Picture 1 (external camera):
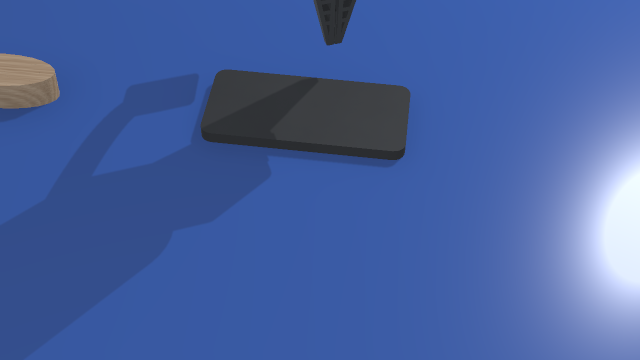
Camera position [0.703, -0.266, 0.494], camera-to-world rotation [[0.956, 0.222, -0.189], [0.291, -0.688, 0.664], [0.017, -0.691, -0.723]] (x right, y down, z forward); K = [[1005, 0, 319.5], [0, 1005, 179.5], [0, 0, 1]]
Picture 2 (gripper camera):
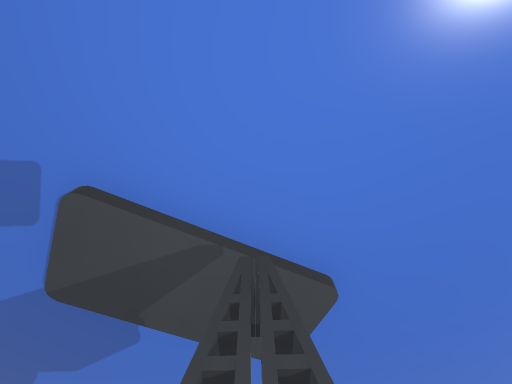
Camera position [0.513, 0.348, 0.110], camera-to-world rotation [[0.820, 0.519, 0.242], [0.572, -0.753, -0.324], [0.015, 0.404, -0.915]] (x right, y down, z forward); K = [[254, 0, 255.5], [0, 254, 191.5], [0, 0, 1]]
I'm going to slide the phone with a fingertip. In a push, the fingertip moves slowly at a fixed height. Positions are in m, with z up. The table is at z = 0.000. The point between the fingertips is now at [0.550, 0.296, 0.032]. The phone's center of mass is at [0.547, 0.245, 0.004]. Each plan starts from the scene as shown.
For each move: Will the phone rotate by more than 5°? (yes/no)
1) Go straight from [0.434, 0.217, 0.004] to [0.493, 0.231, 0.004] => no
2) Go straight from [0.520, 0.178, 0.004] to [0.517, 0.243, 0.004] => yes
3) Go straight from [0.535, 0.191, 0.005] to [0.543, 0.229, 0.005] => no
